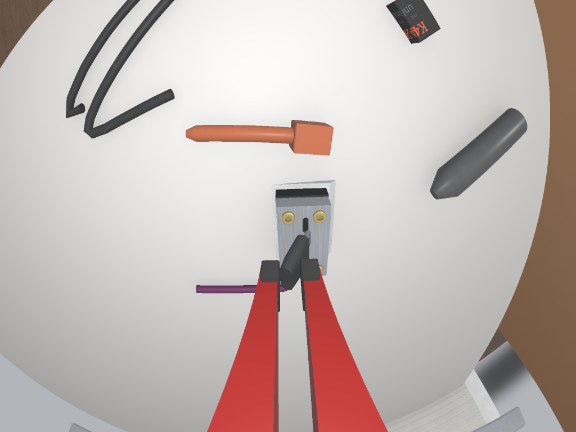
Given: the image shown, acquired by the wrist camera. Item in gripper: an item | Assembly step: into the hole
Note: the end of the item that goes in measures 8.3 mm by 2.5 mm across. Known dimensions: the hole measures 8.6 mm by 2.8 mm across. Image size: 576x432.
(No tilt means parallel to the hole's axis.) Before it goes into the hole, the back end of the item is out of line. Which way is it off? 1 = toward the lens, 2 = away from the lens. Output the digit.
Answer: 2
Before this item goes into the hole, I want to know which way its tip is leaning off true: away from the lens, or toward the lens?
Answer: Toward the lens
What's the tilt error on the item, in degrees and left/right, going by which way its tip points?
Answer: 25° right
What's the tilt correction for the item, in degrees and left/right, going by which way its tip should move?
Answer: 25° left
